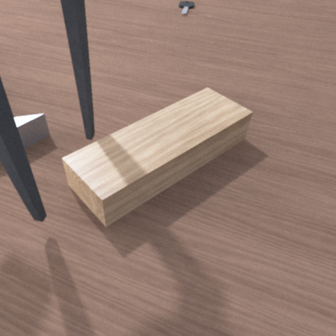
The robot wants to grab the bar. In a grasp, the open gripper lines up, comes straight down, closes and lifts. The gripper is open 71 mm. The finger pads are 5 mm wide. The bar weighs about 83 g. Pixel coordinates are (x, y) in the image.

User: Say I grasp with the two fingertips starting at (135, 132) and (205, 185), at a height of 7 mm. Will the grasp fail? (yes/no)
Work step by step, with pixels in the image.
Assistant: Way in: clear.
The fingers overlap it by 18 mm from their tips.
Width at the pads: 43 mm
Once gripped, the pads press on it head-on.
Weight: about 83 g
Center of mass: (163, 147), 0 mm horizontally from the middle of where it's gripped
The pads can hold that.
Answer: no
